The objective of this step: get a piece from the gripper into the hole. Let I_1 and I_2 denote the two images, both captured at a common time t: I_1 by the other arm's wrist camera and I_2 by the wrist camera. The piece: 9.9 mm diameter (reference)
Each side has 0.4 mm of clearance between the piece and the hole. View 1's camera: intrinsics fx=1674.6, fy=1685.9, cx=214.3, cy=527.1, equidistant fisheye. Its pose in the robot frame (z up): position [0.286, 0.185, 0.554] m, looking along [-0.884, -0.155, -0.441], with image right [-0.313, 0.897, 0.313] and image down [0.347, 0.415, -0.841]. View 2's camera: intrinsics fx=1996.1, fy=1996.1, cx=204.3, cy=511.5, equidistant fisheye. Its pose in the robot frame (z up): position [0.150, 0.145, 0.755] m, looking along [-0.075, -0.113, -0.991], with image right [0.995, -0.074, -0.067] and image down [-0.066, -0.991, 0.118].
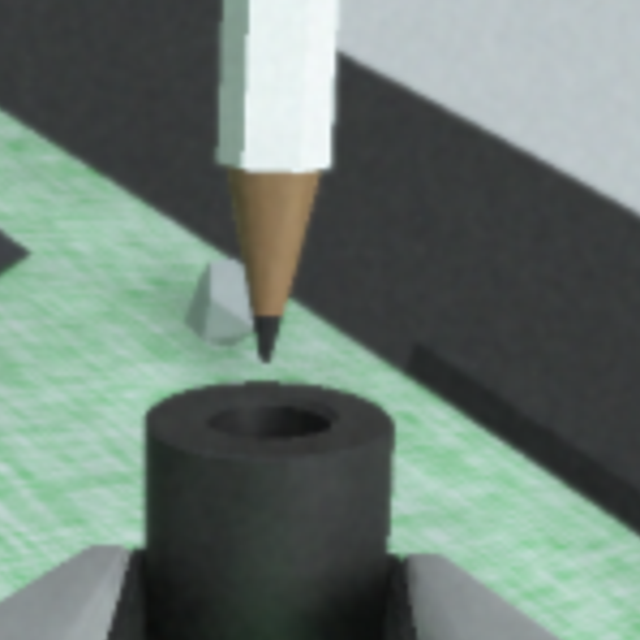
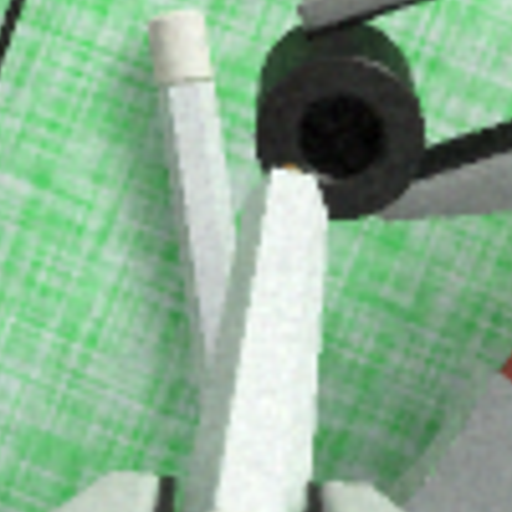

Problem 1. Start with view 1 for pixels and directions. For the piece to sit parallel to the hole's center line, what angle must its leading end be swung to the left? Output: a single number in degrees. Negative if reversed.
-1.3
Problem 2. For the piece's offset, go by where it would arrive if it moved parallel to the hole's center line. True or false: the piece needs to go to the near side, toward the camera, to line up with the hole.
True
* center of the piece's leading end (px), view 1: (265, 361)
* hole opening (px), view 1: (269, 416)
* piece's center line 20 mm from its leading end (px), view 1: (274, 140)
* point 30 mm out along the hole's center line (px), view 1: (276, 69)
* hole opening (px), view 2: (340, 139)
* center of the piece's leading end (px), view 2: (291, 167)
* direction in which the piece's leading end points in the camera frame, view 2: [0.07, -0.42, 0.91]
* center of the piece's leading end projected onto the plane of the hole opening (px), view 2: (291, 161)
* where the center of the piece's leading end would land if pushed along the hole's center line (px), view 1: (264, 392)
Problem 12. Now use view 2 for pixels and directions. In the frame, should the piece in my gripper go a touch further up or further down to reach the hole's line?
up
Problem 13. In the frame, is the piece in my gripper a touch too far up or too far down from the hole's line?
down
